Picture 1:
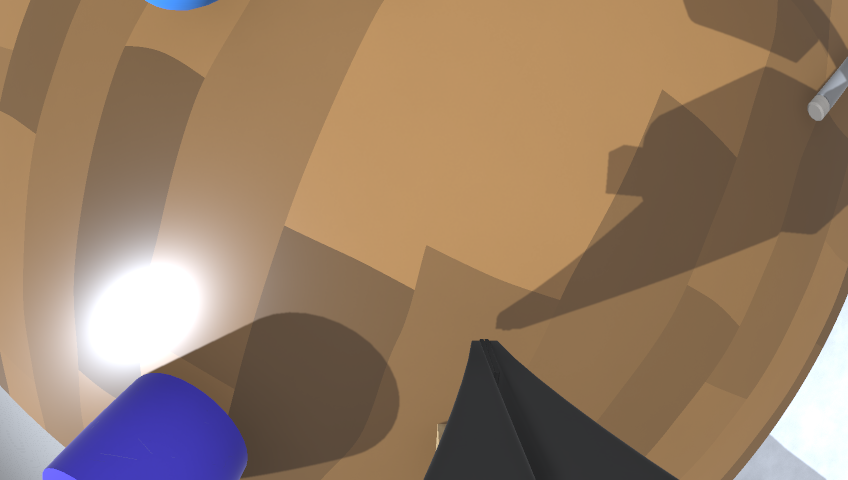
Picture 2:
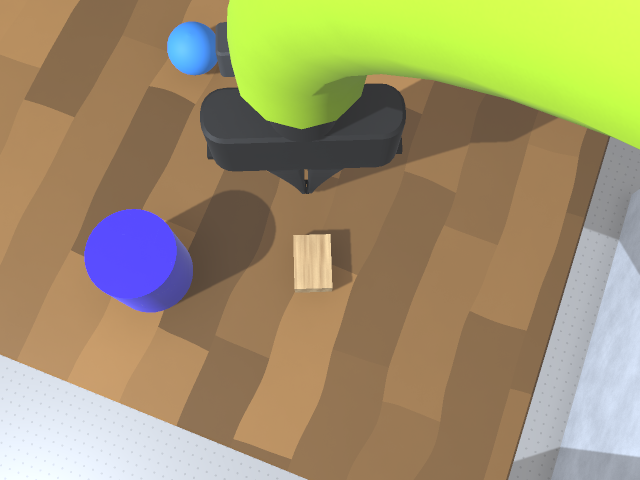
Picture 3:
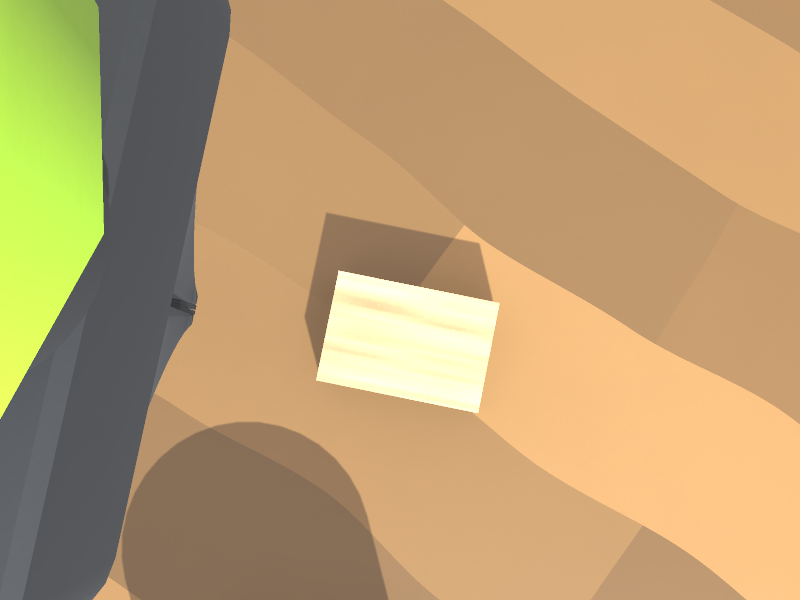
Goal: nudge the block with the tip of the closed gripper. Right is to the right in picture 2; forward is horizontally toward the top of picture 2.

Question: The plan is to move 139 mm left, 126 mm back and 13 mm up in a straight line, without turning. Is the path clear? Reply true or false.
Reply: false
